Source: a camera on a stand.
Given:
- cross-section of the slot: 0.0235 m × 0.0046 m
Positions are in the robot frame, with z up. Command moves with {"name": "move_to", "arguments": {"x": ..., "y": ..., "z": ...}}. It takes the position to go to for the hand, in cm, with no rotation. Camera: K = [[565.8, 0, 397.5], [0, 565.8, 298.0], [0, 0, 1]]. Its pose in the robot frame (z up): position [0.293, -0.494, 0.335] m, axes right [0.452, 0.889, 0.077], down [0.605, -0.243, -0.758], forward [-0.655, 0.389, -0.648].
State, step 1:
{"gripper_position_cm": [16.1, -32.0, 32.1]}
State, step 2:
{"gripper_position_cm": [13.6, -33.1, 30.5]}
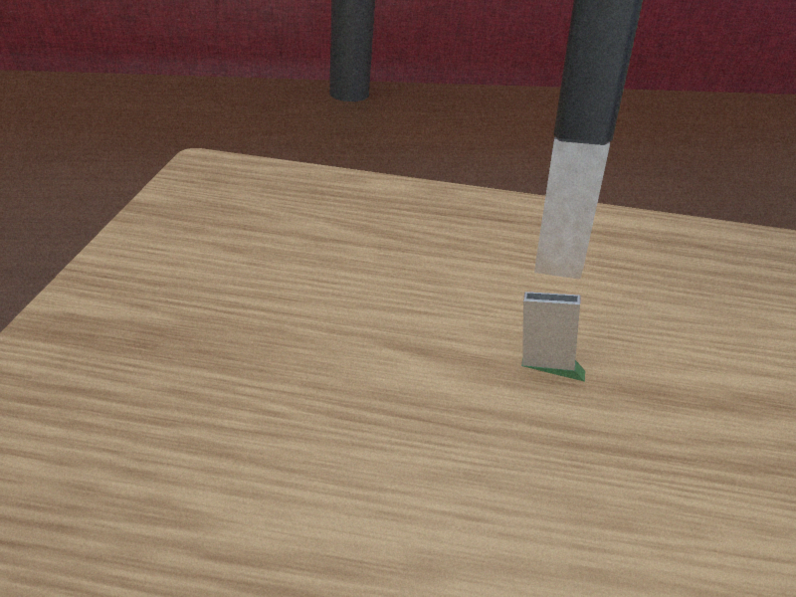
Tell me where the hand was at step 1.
[16.1, -32.0, 32.1]
